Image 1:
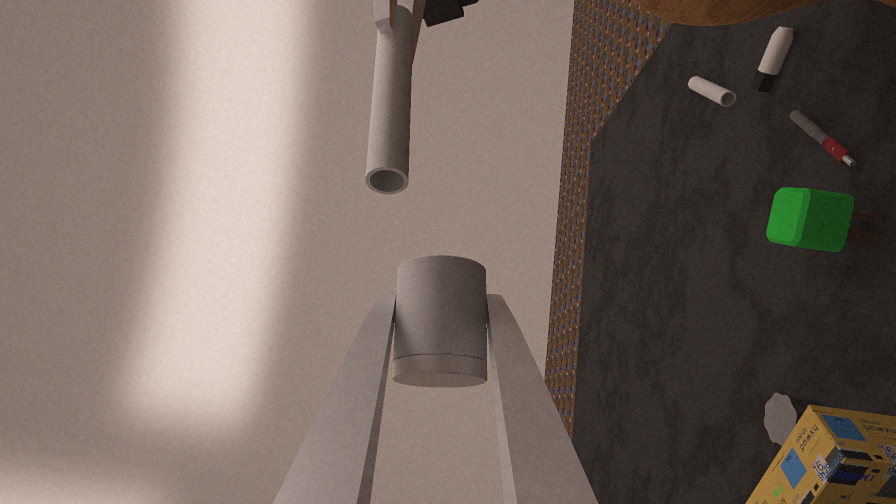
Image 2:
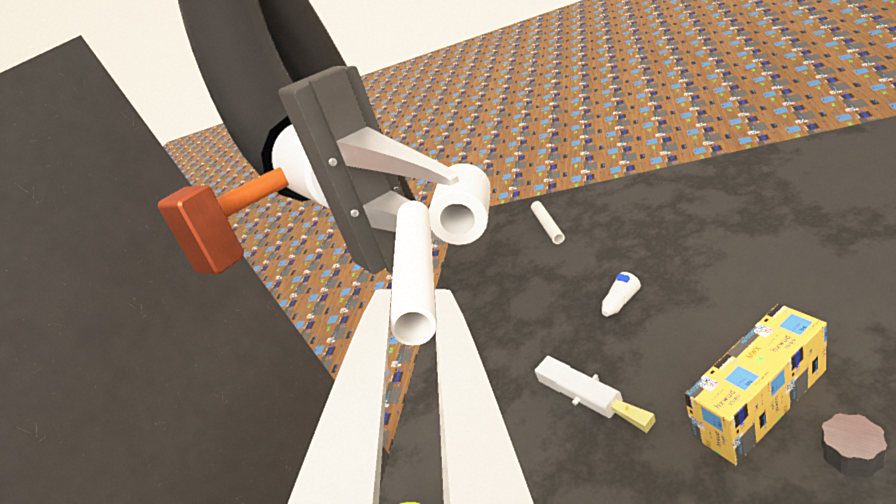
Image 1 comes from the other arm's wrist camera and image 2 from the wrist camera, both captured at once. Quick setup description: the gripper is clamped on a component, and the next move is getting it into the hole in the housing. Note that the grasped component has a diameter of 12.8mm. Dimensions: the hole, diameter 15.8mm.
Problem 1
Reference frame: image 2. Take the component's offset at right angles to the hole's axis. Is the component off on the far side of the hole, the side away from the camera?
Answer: No

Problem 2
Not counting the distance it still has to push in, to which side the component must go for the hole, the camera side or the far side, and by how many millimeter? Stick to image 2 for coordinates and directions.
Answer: To the far side, 8.9 mm.

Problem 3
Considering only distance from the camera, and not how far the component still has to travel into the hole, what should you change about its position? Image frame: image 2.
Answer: Move it farther from the camera

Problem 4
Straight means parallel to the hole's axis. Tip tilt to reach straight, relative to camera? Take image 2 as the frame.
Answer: 7° toward the camera.

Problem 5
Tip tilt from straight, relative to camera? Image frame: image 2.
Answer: 7° away from the camera.

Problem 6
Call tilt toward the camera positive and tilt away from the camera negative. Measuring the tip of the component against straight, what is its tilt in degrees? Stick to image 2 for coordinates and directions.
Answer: -7°

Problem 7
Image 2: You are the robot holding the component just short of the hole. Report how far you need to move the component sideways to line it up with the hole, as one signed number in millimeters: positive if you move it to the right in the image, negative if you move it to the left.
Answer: +17.9 mm

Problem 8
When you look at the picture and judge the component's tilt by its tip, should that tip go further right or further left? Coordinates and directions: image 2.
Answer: The tip should go further right.
